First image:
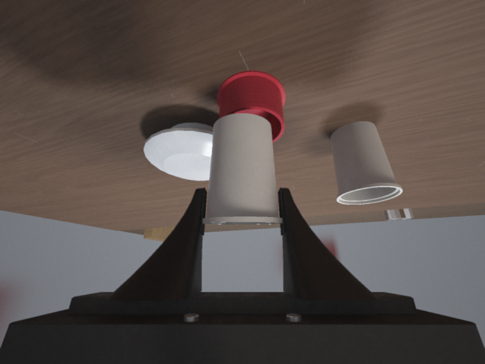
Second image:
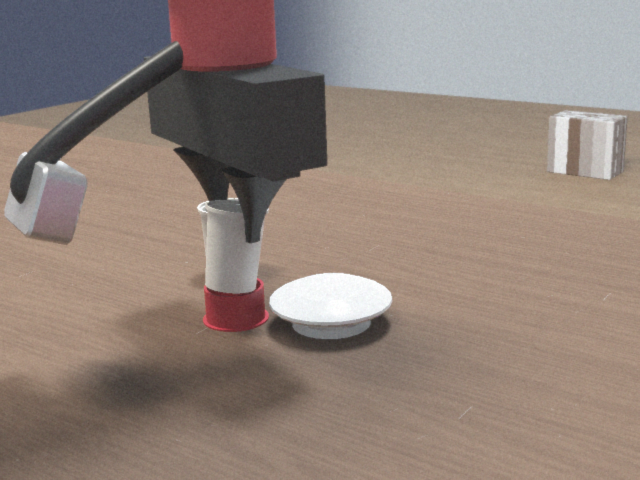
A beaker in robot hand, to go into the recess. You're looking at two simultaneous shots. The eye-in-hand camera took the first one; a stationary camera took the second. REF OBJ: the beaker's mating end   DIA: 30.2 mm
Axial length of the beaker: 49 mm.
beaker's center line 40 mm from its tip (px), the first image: [242, 204]
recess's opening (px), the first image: [251, 130]
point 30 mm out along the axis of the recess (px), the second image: [230, 238]
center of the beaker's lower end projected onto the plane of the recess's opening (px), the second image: [230, 289]
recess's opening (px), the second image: [233, 285]

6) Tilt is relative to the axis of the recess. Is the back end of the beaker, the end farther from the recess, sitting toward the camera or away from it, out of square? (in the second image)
Away from it

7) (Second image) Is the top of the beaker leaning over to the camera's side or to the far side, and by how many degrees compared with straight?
To the far side, 4 degrees.
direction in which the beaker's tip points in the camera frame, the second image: [-0.10, 0.97, 0.23]

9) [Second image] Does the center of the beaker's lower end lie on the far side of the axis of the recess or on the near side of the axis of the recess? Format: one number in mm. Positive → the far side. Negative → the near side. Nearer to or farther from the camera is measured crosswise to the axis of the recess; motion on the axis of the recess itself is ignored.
-7
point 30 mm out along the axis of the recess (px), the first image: [252, 180]
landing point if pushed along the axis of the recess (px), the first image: [242, 125]
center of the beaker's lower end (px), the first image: [242, 129]
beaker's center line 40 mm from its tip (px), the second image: [235, 220]
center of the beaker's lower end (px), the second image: [230, 285]

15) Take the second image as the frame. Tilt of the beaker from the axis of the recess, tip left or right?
left

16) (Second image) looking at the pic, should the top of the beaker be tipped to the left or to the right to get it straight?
left

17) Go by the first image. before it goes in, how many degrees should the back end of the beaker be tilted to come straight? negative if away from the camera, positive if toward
+9°

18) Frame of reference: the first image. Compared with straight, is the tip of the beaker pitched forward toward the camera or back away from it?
The tip is pitched forward toward the camera.
